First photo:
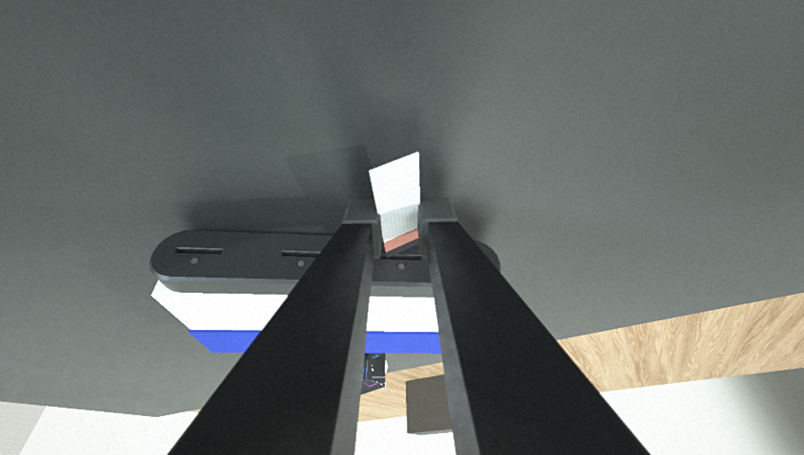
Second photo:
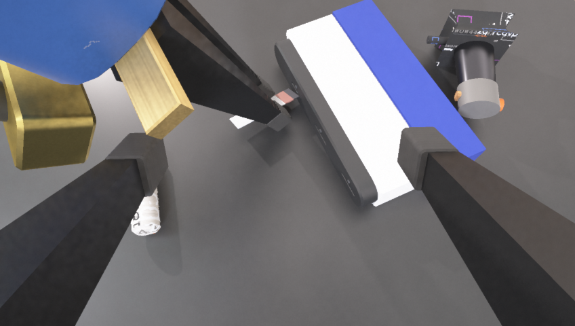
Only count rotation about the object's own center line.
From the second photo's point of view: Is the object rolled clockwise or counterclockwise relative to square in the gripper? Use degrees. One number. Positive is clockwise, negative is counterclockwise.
-24.5

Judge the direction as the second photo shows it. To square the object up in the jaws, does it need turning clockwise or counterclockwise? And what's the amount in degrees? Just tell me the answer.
24.5° clockwise

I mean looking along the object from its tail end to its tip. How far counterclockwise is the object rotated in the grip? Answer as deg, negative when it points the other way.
24.5
